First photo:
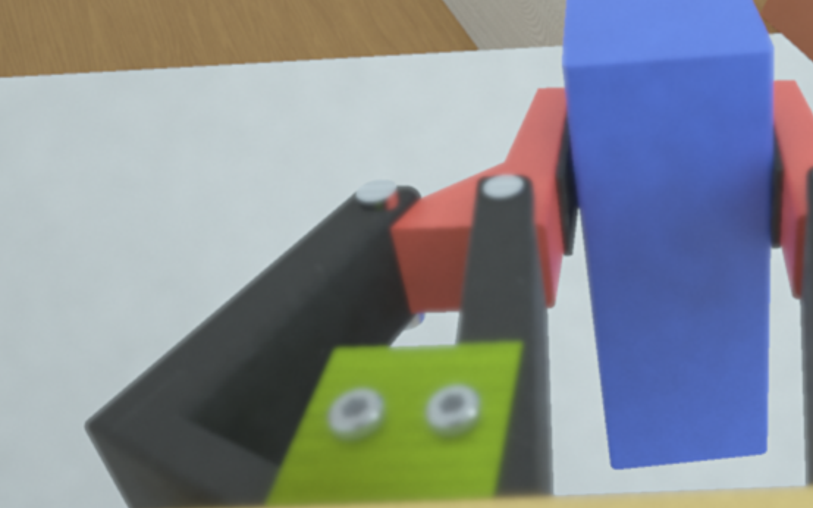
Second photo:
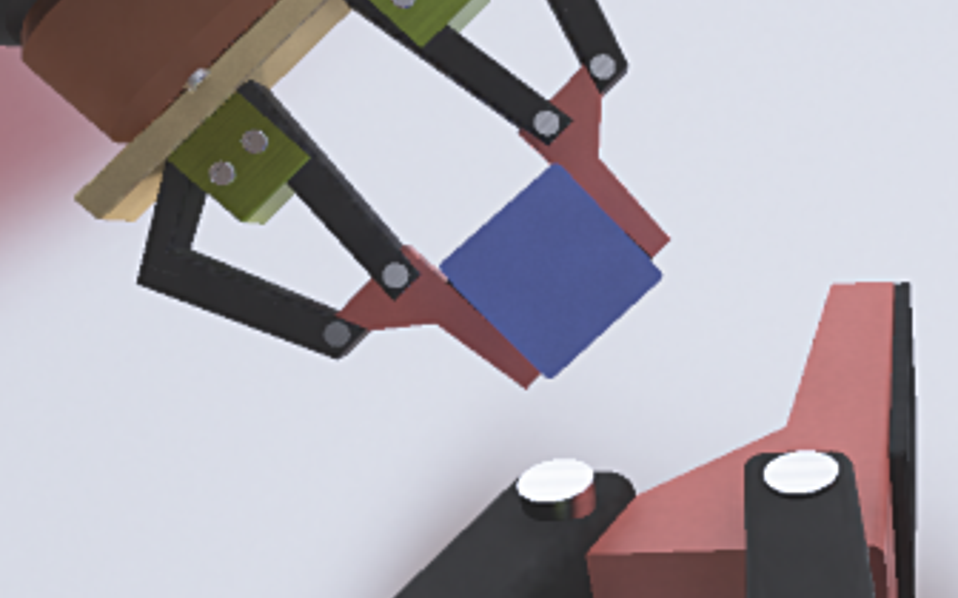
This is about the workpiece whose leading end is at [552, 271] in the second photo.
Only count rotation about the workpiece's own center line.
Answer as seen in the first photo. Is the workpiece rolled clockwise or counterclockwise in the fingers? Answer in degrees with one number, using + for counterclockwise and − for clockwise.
4
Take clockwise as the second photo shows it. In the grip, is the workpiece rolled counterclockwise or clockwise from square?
clockwise
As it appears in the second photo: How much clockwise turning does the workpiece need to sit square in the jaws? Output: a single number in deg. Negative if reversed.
-4
